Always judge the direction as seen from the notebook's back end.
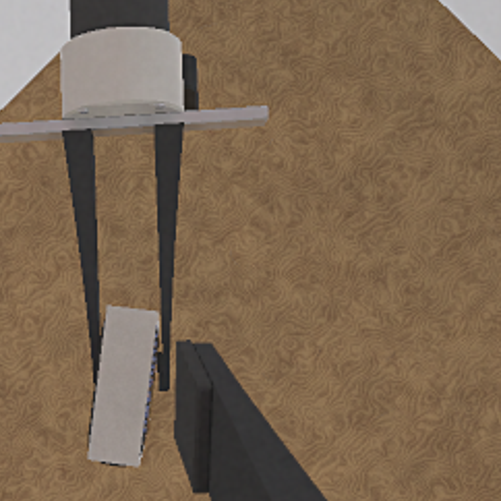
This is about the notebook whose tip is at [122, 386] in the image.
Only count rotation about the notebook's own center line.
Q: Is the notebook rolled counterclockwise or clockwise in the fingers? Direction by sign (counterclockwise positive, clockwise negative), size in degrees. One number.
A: 9
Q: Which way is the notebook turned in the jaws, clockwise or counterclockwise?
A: Counterclockwise
